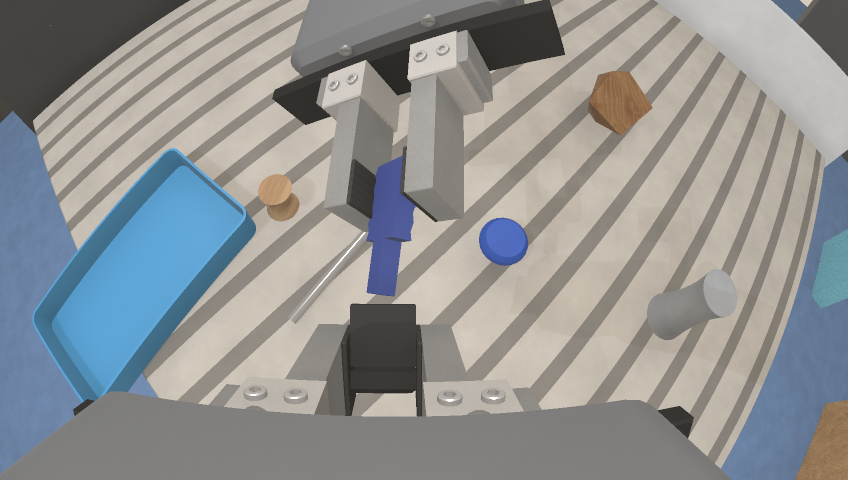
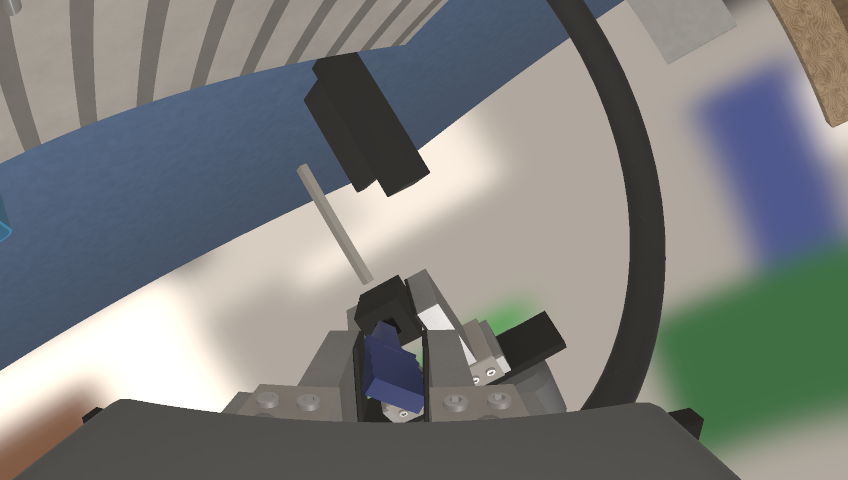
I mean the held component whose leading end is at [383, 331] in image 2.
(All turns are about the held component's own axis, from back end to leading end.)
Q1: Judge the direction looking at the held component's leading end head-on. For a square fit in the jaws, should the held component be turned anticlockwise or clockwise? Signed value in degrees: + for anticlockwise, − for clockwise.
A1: -29.7

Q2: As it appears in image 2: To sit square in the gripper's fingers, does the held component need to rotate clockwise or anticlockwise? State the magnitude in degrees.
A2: anticlockwise, 29.7°

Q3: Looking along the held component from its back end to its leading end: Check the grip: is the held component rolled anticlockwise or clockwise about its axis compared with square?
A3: clockwise
